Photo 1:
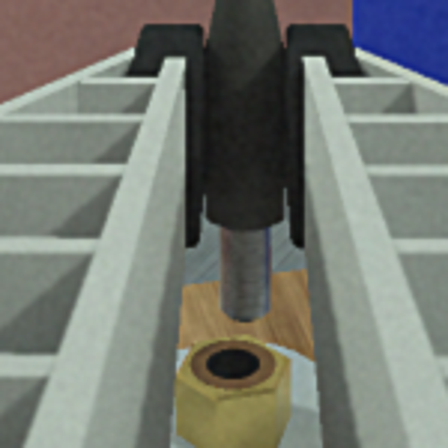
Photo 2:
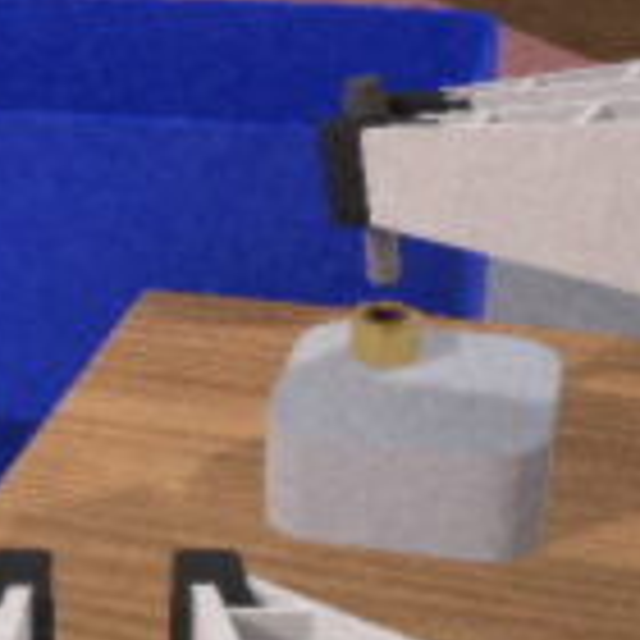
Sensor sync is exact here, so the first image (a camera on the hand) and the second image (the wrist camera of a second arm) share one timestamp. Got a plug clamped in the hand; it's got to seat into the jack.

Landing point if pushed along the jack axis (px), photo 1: (246, 360)
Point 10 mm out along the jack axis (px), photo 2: (386, 261)
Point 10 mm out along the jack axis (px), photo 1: (231, 280)
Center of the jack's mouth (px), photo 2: (385, 315)
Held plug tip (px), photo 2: (385, 282)
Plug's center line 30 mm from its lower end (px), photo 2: (365, 112)
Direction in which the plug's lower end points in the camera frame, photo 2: [0.17, 0.92, 0.35]
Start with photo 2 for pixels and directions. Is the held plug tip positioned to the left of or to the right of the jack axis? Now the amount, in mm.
Left, 0.1 mm
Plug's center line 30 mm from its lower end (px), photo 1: (244, 40)
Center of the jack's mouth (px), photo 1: (233, 364)
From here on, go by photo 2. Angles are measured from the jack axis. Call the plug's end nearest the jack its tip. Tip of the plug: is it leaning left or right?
Right.
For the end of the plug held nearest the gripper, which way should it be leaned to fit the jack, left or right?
right
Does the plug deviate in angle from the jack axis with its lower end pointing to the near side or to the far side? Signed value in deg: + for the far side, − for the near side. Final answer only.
-4
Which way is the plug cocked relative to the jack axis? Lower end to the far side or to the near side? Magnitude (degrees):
Near side, 4 degrees
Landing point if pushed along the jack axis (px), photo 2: (384, 311)
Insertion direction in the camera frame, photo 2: [0.05, 0.90, 0.44]
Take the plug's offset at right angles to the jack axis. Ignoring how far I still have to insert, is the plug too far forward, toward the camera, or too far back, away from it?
It's too far back.
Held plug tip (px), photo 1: (245, 315)
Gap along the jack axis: 5.4 mm
